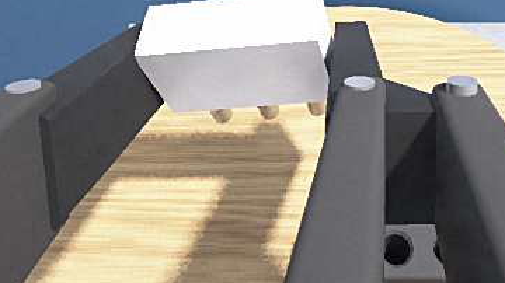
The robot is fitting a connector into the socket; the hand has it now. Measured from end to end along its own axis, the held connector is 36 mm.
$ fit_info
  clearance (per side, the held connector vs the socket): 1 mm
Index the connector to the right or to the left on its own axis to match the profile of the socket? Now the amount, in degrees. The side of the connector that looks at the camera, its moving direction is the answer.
left, 1°
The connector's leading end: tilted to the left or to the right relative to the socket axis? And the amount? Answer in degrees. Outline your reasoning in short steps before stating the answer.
Leading end at (270, 111)
30 mm back along its center line: (236, 38)
If it were straight, that would be at (254, 36)
The difference has a component of 18.4 px to the left
At about 4.84 px/mm, that's 18.4 / 4.84 = 3.8 mm
Its back end leans asin(3.8 / 30) = 7° that way, so its leading end points to the right
Answer: right, 7°
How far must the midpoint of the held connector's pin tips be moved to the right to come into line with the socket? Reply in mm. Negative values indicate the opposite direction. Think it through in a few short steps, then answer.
Leading end at (270, 111), socket at (395, 248)
Gap along the axis ≈ 11.2 mm
Pushed straight in, it lands at (275, 134)
Its miss has a component of 110.2 px to the left
Scale that way ≈ 4.11 px/mm
Offset = 110.2 / 4.11 = 26.8 mm
Answer: +26.8
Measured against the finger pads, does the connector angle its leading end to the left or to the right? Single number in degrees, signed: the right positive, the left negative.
+7
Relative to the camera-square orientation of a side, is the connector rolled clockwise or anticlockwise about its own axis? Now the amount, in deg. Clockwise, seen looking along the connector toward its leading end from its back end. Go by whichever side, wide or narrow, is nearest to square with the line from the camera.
clockwise, 27°
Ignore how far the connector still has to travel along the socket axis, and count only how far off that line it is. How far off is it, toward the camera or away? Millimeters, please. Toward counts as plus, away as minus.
-31.5 mm
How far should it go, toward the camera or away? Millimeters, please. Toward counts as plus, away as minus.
+31.5 mm
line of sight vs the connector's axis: 34°
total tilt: 7°
